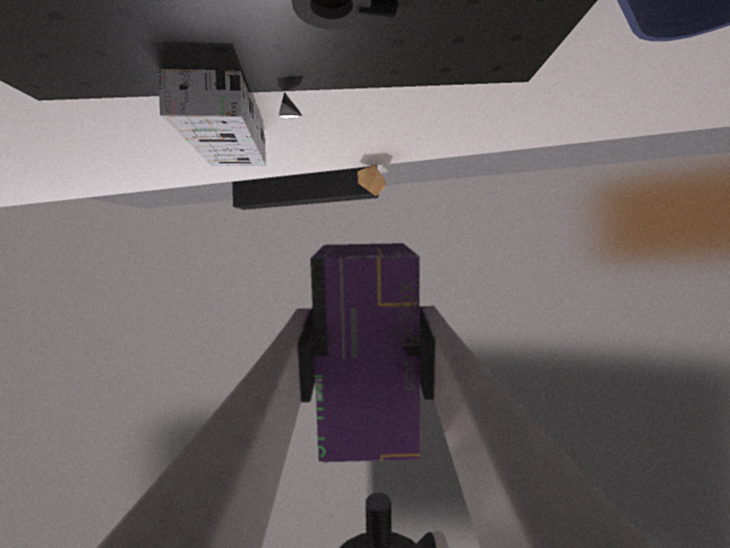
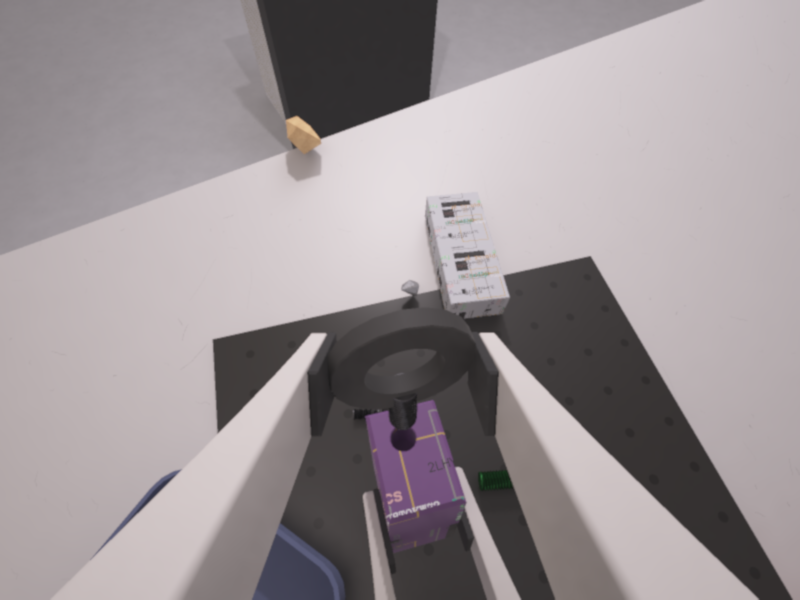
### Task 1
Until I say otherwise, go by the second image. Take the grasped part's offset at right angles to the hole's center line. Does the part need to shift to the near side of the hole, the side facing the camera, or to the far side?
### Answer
far
